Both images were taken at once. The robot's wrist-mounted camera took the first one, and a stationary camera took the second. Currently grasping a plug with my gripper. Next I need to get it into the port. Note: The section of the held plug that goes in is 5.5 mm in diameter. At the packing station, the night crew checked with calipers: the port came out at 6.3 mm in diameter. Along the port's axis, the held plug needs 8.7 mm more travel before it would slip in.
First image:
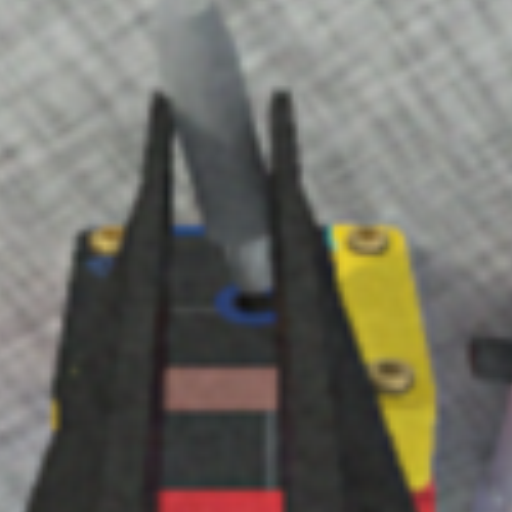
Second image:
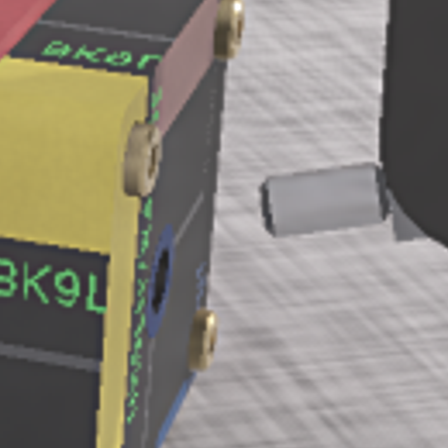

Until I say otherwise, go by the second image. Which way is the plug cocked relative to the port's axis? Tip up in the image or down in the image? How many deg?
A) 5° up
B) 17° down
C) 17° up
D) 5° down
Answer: B
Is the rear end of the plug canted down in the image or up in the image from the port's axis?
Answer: Up
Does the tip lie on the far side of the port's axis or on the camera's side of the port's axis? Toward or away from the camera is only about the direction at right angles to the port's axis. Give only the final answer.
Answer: Camera's side
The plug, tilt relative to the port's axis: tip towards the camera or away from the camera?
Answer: Towards
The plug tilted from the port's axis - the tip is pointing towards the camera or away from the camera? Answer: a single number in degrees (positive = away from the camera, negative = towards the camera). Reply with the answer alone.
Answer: -5
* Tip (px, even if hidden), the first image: (256, 281)
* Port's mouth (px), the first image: (254, 302)
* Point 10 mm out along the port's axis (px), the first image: (255, 237)
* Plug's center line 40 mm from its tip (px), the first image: (190, 32)
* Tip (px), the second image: (262, 209)
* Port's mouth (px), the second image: (160, 281)
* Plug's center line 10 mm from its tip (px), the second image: (376, 192)
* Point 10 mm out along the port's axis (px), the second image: (269, 299)
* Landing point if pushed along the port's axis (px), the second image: (166, 194)
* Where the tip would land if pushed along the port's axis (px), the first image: (255, 338)
